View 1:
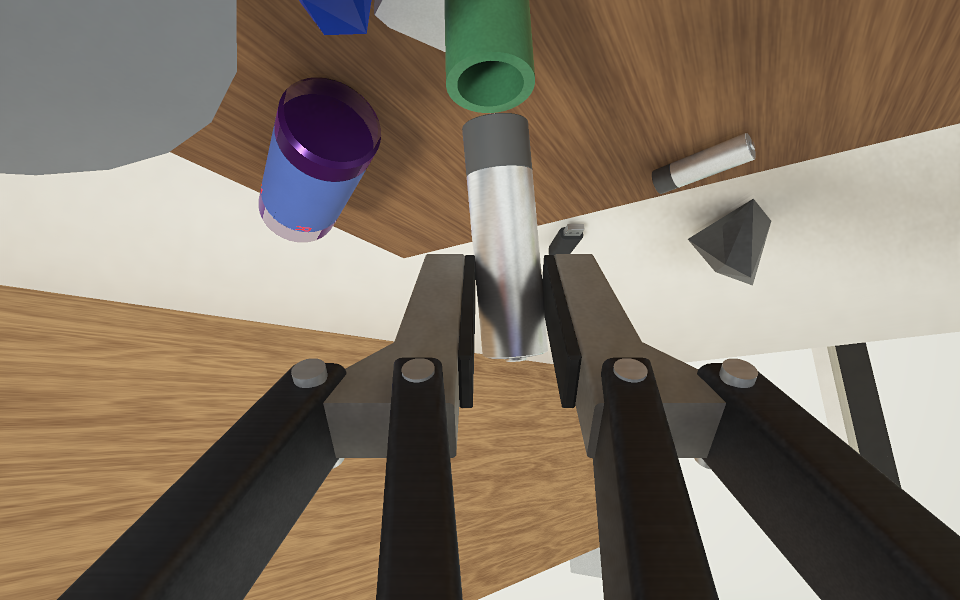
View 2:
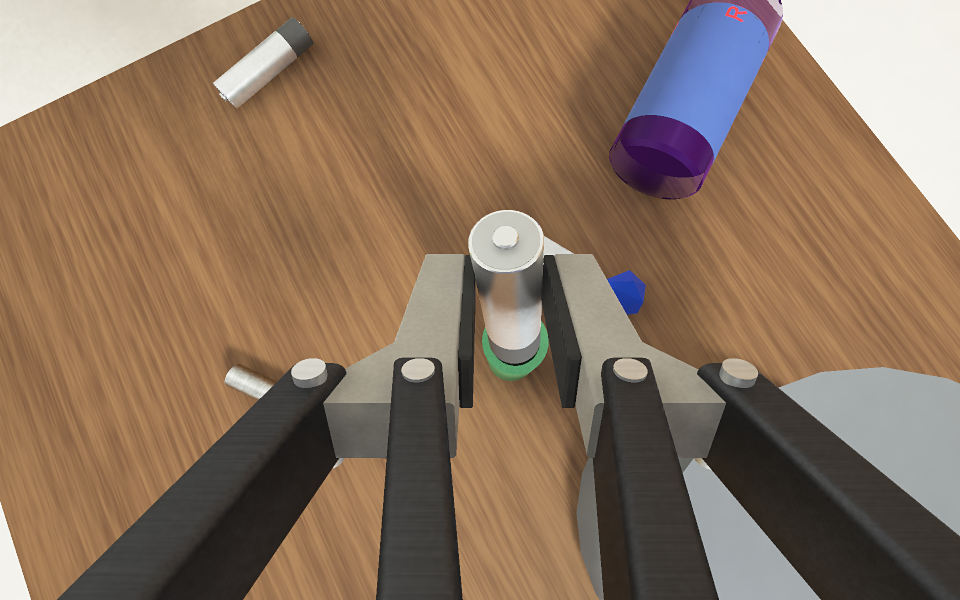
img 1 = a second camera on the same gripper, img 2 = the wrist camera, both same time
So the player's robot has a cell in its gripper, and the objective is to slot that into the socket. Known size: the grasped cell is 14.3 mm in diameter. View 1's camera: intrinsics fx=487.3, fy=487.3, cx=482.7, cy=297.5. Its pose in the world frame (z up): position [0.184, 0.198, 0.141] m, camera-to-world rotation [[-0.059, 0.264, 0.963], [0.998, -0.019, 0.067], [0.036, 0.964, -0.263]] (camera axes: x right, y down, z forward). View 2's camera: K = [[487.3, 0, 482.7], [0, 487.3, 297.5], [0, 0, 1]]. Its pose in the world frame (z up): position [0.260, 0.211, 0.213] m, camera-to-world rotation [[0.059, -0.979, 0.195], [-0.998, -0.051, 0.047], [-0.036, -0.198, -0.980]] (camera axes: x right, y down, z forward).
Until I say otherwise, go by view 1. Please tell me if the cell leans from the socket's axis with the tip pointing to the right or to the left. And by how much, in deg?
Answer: left, 2.4°
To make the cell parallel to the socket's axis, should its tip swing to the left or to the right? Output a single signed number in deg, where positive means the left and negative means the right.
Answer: -2.4
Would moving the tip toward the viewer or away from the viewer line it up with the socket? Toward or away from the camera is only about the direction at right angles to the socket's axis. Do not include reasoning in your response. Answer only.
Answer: away
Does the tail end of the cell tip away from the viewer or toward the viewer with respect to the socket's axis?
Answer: away
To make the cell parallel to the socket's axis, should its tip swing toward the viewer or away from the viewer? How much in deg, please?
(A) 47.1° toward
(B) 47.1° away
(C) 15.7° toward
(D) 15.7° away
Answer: D
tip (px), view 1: [494, 124]
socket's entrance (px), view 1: [490, 85]
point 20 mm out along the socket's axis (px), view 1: [494, 164]
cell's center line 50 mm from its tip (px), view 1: [515, 354]
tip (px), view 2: [514, 339]
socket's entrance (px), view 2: [515, 340]
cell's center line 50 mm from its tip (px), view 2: [505, 239]
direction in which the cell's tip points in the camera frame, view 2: [0.09, 0.45, 0.89]
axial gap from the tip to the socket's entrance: 11 mm
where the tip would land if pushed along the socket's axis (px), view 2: [513, 343]
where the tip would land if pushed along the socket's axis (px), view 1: [492, 82]
